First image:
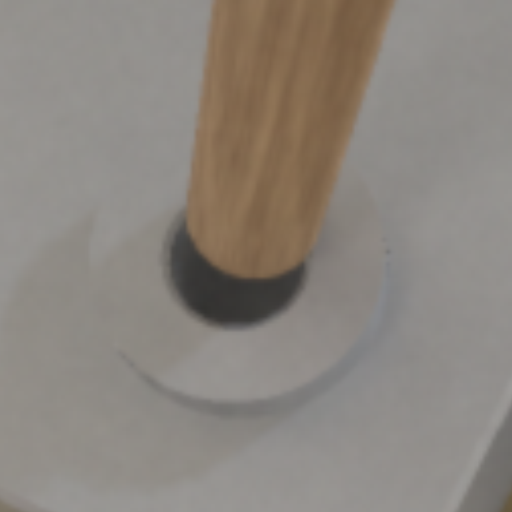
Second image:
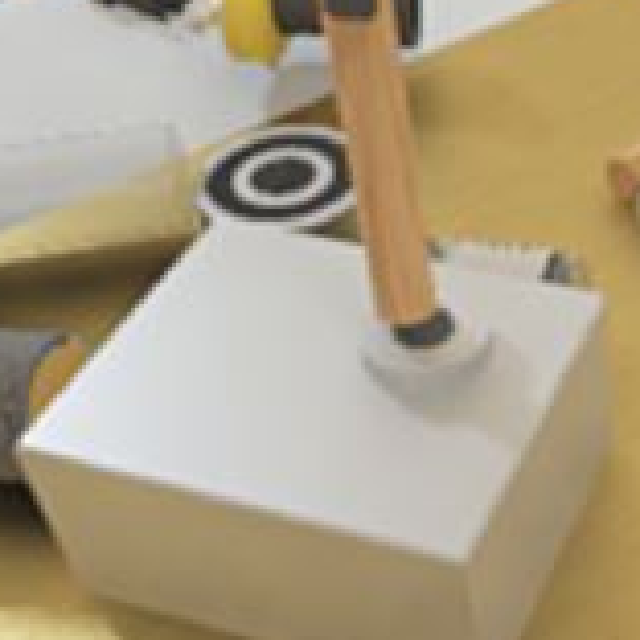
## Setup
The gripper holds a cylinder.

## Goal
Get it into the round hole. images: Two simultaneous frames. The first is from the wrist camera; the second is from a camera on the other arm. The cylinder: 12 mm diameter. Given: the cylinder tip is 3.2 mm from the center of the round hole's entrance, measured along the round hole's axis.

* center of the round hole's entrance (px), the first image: (236, 257)
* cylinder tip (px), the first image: (253, 213)
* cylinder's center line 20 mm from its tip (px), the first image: (272, 131)
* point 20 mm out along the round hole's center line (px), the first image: (206, 181)
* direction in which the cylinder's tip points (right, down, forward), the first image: [-0.12, 0.14, 0.98]
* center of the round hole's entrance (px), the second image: (424, 326)
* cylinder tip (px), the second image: (406, 309)
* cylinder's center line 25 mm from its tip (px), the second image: (387, 191)
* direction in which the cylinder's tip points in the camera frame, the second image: [0.05, 0.81, 0.59]
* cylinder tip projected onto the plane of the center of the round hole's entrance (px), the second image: (408, 321)
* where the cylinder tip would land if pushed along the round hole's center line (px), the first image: (257, 224)
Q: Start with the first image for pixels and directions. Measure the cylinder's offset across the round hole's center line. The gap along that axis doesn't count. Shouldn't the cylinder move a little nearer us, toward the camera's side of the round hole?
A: Yes
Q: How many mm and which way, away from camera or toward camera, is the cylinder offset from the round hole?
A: 2.2 mm away from the camera.
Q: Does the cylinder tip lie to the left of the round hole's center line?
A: no
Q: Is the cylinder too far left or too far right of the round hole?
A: right
